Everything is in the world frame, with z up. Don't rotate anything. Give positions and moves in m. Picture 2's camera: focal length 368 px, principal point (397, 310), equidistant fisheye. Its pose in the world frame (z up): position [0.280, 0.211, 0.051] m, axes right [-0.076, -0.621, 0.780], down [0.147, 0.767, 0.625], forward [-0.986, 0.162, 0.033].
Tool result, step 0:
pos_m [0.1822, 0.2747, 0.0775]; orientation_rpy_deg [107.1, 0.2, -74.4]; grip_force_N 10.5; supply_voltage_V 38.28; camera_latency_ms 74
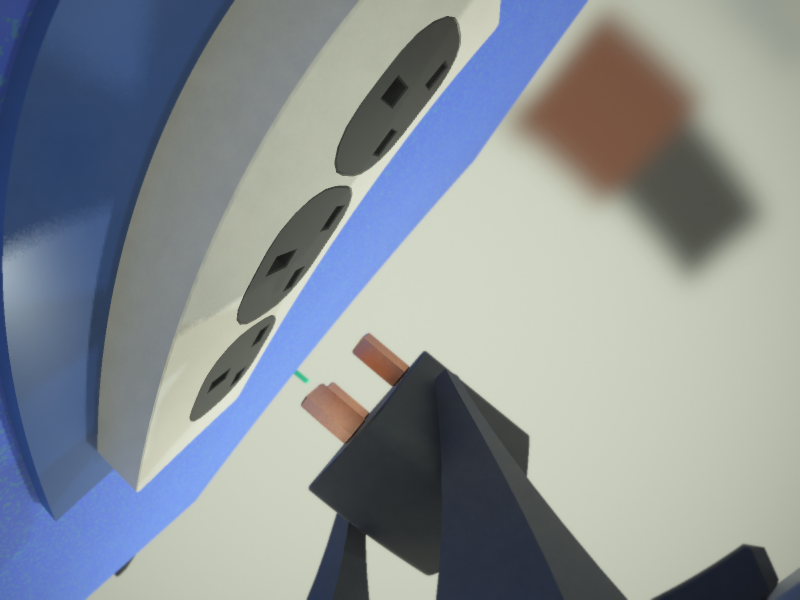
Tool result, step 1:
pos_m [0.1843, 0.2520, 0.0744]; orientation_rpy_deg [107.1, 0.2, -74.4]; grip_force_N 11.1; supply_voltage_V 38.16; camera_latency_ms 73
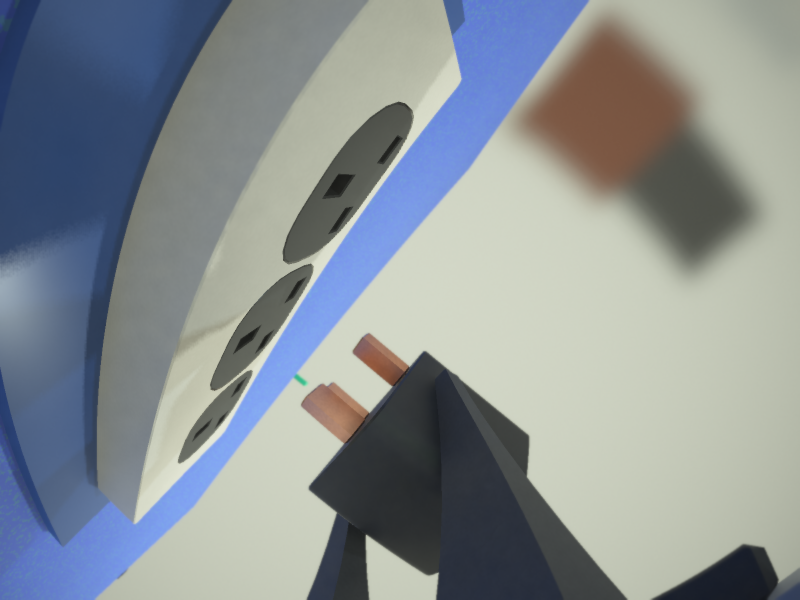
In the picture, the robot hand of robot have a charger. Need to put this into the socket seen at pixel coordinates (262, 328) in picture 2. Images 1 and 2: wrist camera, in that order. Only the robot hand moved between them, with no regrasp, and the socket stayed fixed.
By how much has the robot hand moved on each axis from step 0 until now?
[0.0021, -0.0227, -0.0031]
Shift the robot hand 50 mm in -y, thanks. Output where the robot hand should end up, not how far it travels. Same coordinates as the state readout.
[0.1843, 0.2020, 0.0744]
